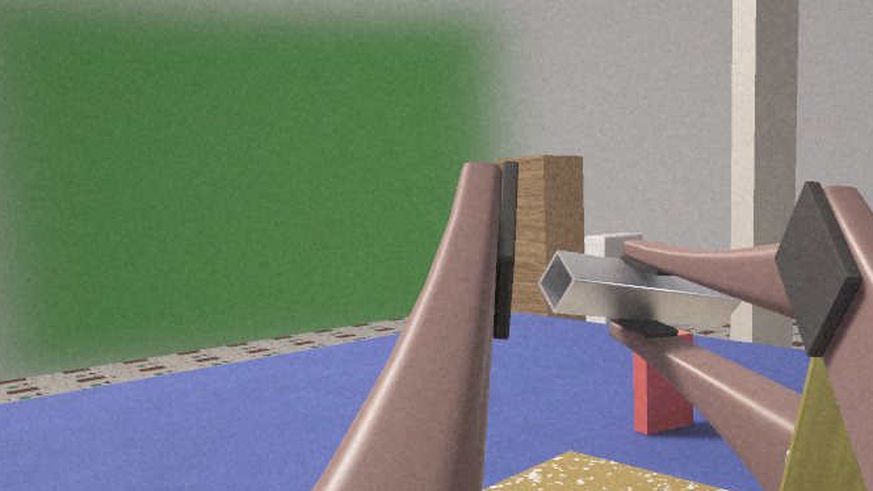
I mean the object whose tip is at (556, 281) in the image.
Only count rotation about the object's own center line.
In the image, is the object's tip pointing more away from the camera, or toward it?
Toward
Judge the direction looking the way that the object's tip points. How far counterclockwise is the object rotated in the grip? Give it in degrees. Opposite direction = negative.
+26
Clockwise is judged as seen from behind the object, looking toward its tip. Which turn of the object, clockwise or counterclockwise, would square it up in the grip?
Clockwise
